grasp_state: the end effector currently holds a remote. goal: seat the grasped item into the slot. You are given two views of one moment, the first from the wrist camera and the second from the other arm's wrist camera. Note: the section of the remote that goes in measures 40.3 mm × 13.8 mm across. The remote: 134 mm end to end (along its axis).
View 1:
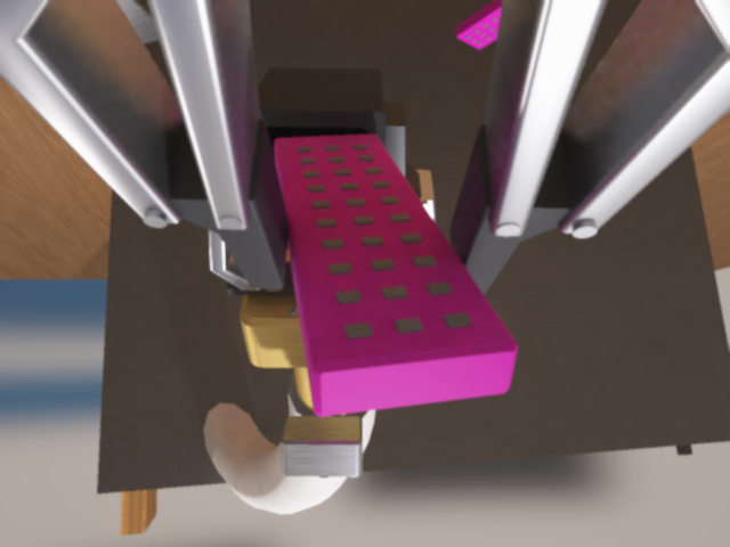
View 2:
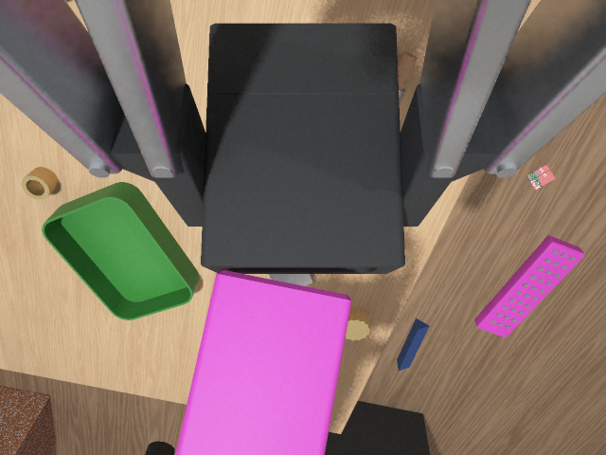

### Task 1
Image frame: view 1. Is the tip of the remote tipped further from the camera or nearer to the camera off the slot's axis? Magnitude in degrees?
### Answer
3 degrees further
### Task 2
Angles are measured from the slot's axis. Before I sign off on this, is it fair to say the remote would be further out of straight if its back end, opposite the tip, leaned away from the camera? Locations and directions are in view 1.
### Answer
No
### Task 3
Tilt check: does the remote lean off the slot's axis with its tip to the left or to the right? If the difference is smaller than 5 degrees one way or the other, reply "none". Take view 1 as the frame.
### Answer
Left
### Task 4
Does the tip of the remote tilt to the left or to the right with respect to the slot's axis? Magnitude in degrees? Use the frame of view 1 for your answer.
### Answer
11 degrees left
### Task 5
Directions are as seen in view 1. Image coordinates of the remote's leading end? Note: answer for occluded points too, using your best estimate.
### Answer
(326, 152)
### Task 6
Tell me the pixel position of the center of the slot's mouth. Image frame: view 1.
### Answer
(313, 148)
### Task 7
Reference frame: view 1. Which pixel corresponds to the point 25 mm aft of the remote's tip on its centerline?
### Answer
(335, 175)
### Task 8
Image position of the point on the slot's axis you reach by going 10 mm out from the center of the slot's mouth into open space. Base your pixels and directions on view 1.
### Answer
(311, 157)
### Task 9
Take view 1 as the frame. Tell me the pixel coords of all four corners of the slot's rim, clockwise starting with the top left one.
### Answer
(256, 126), (369, 127), (368, 169), (260, 168)
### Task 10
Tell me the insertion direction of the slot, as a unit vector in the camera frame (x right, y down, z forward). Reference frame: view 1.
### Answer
[0.01, -0.53, 0.85]
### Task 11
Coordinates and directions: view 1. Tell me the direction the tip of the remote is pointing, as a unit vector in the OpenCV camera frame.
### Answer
[-0.19, -0.51, 0.84]
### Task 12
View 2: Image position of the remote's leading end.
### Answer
(285, 282)
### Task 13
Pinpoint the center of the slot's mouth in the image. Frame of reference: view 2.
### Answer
(303, 270)
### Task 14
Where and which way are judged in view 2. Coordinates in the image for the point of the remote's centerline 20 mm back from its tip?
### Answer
(271, 349)
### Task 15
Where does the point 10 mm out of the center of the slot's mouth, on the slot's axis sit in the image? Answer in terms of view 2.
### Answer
(303, 303)
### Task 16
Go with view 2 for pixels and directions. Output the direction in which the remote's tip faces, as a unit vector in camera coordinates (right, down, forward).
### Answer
[0.19, -0.97, 0.16]
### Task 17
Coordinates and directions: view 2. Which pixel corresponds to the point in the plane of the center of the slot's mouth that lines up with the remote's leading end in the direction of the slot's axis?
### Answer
(285, 270)
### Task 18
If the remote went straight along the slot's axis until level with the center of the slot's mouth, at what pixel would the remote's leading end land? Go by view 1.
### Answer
(327, 148)
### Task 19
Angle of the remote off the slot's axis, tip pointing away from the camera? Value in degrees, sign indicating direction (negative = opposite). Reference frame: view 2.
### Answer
-1
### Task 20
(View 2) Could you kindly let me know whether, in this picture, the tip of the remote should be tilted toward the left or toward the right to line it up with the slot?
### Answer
The tip should be tilted toward the left.
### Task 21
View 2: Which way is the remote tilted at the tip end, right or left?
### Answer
Right
